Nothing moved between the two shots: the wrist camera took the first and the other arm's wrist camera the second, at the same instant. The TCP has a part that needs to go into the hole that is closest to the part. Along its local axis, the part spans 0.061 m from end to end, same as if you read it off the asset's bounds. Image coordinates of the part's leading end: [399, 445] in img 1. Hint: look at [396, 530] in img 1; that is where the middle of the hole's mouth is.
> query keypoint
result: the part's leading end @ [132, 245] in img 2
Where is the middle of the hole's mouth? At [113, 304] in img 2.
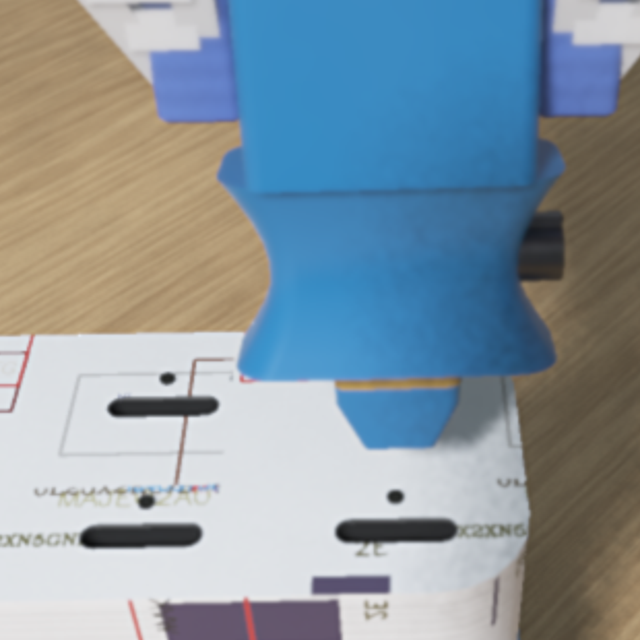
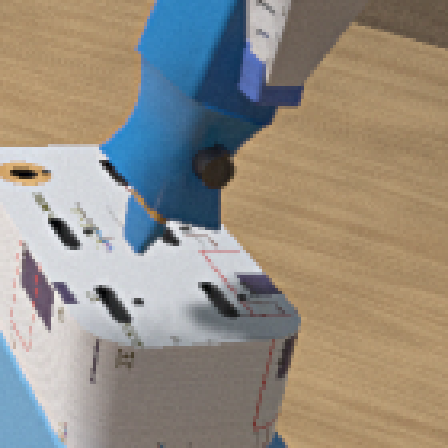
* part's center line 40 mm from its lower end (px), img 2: [227, 25]

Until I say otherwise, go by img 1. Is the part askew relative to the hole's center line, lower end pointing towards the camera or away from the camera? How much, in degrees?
towards, 15°

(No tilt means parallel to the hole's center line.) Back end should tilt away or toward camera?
toward
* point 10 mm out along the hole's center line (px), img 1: [394, 466]
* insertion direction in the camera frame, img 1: [0.00, 0.70, 0.71]

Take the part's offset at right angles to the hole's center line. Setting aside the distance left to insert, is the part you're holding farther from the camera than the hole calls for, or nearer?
Farther

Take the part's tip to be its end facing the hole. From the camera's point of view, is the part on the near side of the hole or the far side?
The far side.

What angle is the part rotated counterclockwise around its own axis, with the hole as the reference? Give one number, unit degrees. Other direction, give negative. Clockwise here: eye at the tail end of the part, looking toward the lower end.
0
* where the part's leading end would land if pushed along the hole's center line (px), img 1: [400, 518]
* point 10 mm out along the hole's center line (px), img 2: [121, 251]
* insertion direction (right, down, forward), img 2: [-0.11, 0.84, 0.54]
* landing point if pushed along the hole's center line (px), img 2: [123, 305]

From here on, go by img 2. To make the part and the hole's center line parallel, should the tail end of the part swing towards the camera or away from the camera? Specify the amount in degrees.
towards, 7°

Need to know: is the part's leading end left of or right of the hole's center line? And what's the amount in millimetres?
right, 2 mm
